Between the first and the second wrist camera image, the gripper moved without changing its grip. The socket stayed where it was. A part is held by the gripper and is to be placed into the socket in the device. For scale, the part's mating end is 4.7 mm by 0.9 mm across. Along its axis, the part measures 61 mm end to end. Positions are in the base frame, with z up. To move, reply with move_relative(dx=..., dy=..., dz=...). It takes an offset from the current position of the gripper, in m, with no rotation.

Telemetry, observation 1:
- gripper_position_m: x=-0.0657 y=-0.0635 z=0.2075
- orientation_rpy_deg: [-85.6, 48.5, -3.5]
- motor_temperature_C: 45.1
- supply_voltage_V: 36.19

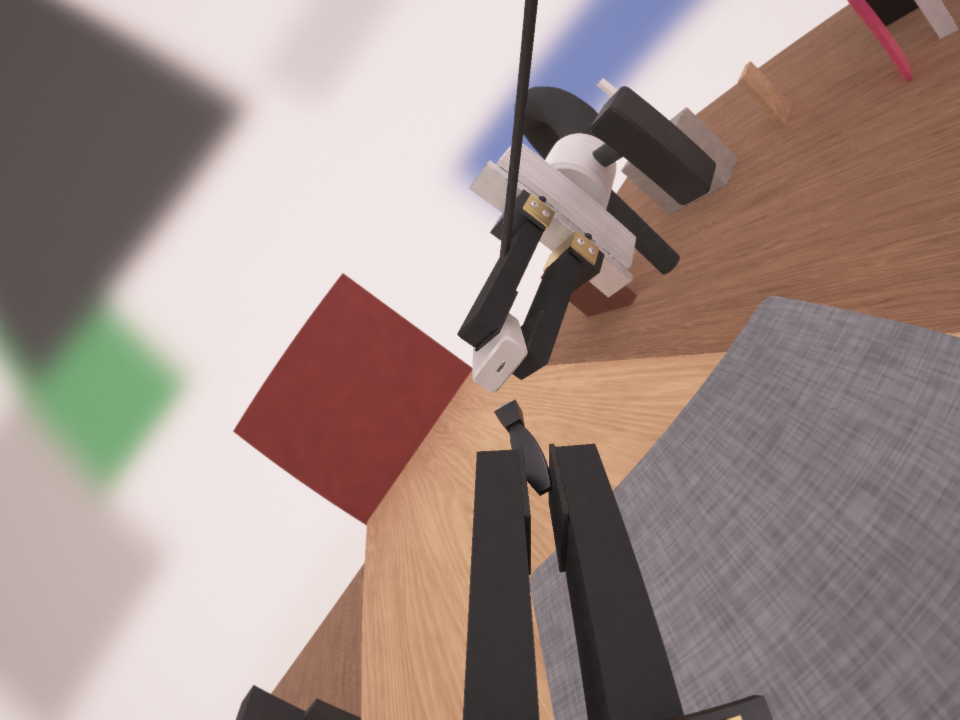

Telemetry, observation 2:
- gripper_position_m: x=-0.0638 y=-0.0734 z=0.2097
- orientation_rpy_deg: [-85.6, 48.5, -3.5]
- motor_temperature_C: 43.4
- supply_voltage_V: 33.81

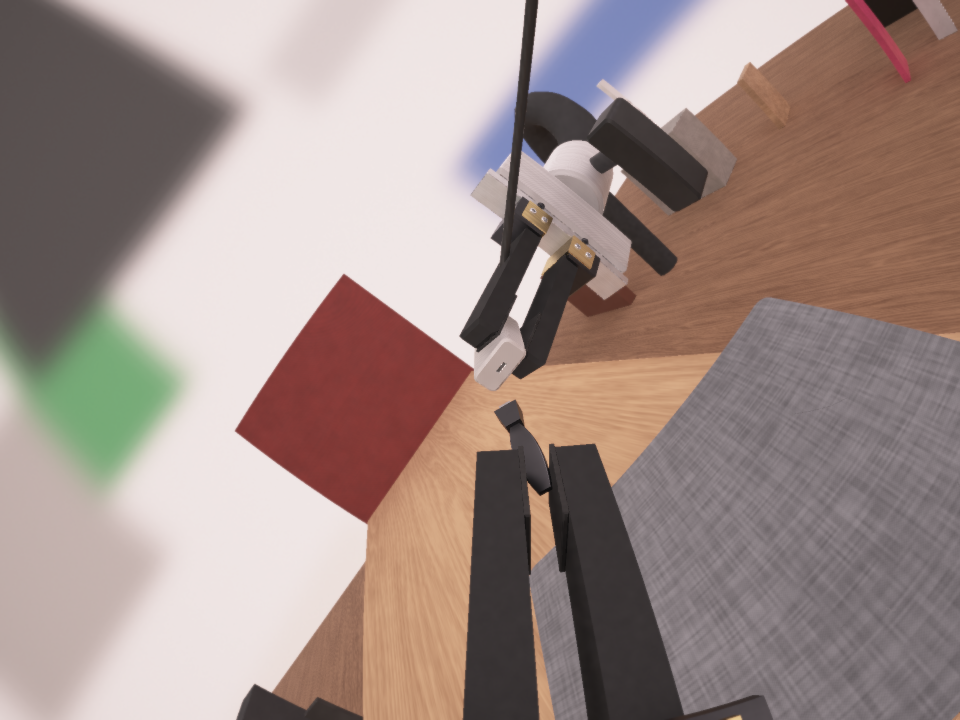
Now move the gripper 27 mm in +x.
move_relative(dx=0.0270, dy=0.0000, dz=0.0000)
